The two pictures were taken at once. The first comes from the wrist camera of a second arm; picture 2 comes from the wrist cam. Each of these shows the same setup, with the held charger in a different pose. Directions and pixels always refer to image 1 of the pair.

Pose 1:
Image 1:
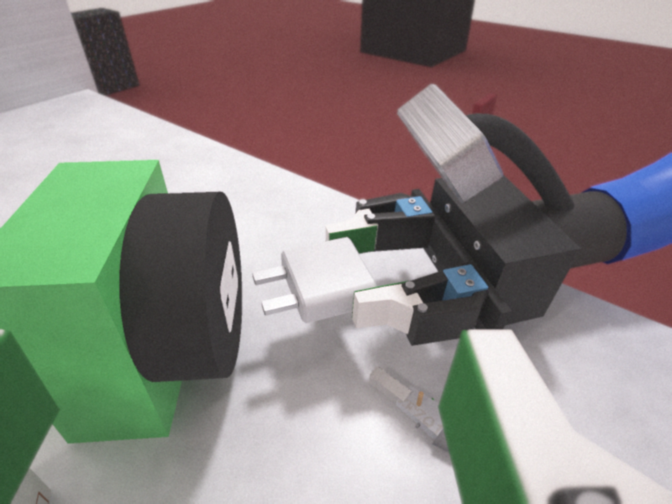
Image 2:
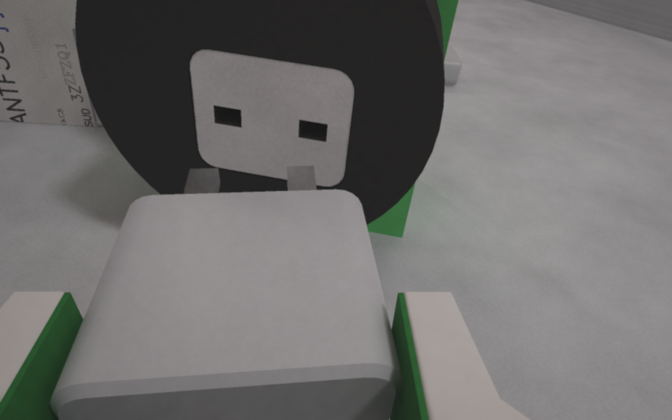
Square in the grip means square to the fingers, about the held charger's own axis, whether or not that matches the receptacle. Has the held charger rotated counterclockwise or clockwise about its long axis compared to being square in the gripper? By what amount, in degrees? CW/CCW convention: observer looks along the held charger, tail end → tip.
0.0°

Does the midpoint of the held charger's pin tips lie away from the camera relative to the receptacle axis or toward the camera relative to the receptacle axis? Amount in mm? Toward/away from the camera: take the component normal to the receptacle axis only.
away, 4.6 mm

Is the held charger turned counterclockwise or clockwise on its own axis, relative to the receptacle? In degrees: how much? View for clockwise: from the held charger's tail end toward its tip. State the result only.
counterclockwise, 3.2°

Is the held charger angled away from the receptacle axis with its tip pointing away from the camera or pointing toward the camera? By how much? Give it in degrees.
toward, 12.8°

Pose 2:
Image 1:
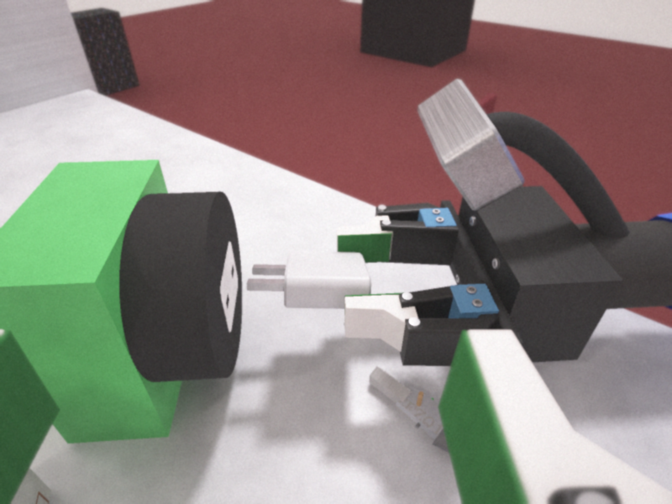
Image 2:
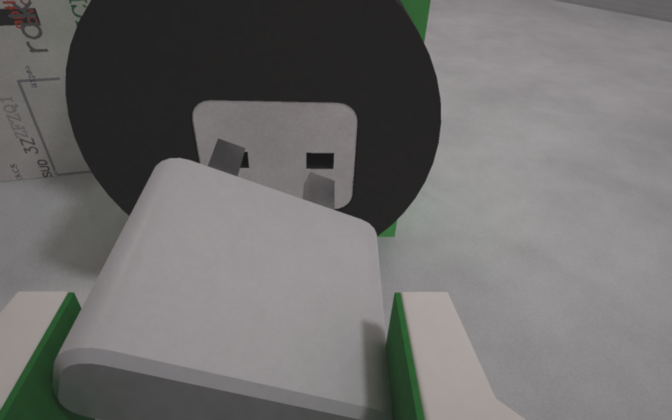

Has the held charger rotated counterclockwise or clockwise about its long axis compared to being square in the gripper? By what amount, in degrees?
clockwise, 22.3°

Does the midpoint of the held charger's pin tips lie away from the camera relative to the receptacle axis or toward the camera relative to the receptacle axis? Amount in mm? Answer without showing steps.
toward, 3.0 mm

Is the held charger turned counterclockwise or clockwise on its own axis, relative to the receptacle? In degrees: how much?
clockwise, 22.4°

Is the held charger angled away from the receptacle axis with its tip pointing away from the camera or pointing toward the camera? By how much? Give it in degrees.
toward, 0.9°

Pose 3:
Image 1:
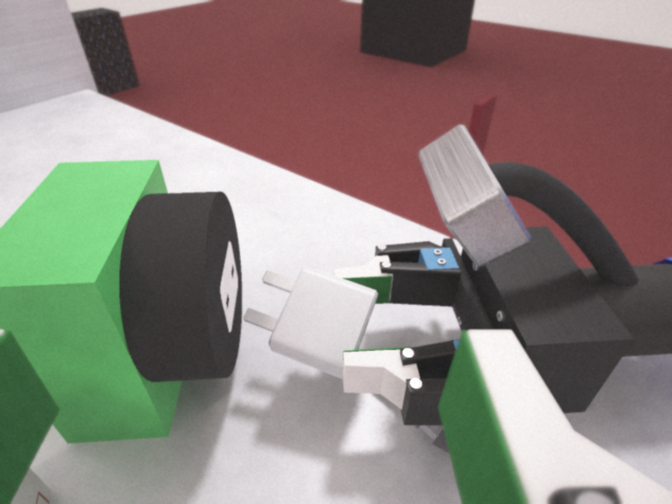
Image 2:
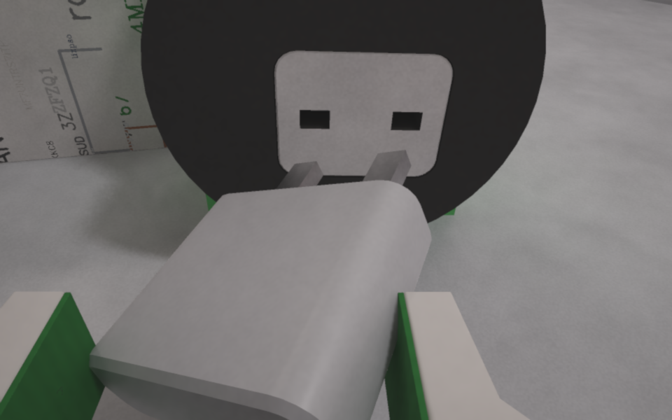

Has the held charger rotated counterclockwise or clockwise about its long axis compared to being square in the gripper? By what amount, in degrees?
counterclockwise, 26.9°

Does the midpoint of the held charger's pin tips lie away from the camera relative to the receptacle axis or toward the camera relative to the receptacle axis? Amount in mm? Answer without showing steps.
away, 0.7 mm

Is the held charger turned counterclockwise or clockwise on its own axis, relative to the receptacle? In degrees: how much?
counterclockwise, 25.1°

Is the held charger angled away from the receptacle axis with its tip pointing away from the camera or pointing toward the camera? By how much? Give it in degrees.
away, 12.1°

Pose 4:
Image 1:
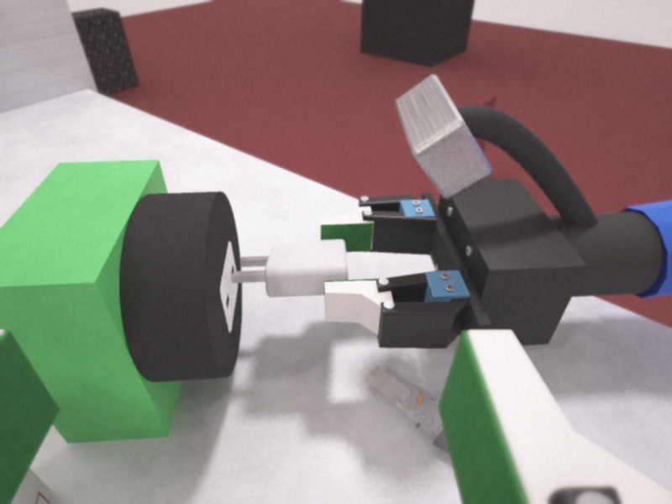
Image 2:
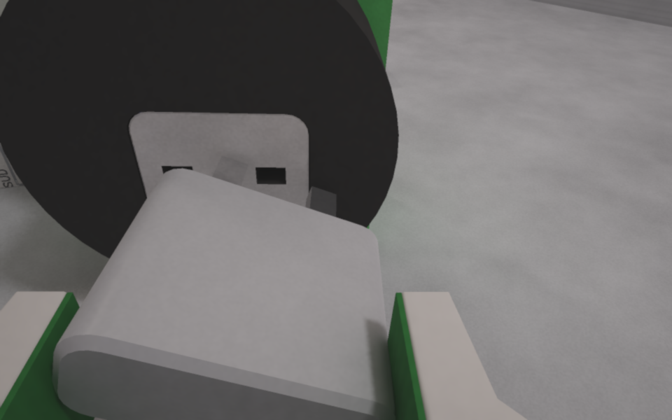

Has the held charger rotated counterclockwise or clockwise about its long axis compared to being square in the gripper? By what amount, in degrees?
clockwise, 19.9°

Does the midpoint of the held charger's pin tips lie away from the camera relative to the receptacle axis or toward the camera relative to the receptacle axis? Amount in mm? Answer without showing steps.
away, 9.7 mm

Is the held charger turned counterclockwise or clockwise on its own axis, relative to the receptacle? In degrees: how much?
clockwise, 19.8°

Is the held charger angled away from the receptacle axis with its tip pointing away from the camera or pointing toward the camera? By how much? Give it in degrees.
away, 2.9°

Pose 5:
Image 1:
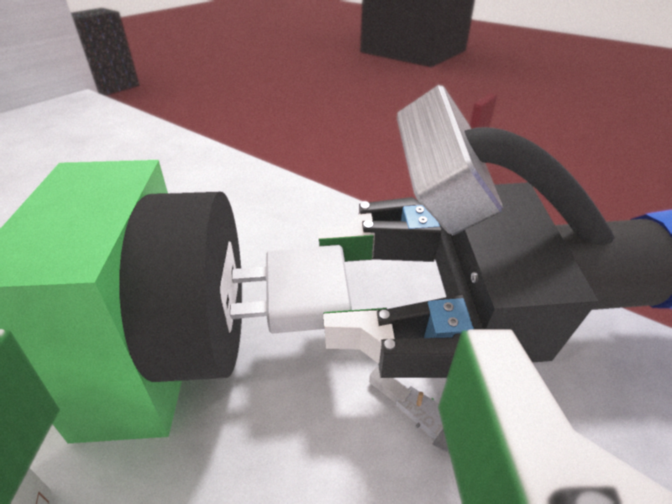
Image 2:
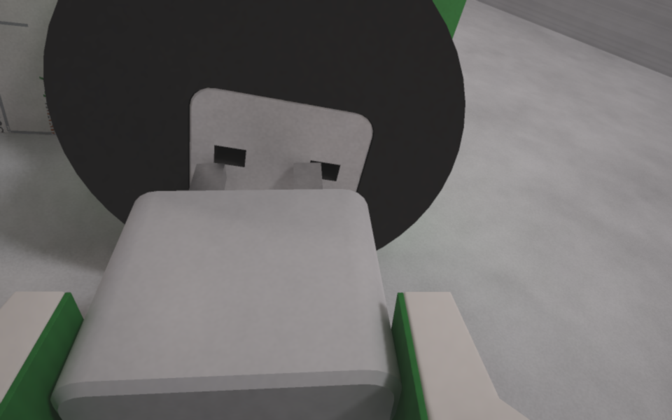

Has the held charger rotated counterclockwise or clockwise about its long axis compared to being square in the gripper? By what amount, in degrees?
0.0°

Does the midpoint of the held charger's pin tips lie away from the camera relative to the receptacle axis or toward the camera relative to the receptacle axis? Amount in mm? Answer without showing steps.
toward, 1.6 mm

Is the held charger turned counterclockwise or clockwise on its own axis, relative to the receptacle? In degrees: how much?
counterclockwise, 9.6°

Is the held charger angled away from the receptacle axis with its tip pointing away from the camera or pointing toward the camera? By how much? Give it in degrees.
toward, 1.8°
